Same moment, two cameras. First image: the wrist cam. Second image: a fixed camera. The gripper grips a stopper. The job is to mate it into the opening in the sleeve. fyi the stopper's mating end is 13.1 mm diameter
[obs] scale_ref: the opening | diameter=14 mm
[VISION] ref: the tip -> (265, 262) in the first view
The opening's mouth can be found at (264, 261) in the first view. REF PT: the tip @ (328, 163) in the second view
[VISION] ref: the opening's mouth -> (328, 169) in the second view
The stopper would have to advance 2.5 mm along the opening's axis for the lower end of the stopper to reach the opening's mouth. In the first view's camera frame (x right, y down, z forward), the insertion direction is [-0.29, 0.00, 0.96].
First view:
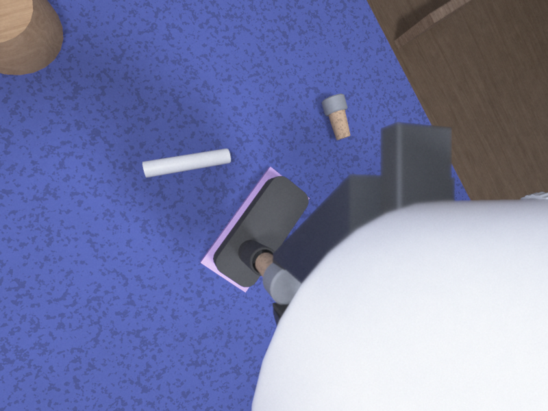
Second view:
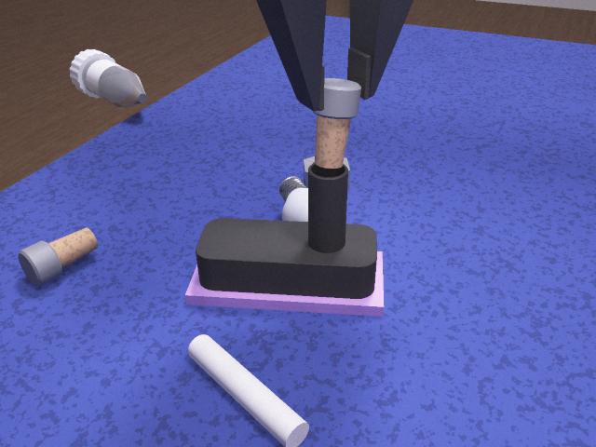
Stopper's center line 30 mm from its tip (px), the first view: (287, 284)
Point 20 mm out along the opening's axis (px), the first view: (274, 268)
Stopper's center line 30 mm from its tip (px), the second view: (337, 89)
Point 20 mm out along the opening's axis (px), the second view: (329, 123)
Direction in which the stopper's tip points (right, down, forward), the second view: [-0.09, 0.91, 0.41]
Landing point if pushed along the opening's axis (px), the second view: (328, 169)
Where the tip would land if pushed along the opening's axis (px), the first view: (263, 261)
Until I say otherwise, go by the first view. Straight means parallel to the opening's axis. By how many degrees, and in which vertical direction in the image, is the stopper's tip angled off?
9° up
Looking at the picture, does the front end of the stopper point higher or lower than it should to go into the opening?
higher
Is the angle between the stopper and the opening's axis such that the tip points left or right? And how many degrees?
Left, 5°
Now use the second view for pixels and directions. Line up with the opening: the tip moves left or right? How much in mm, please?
0 mm
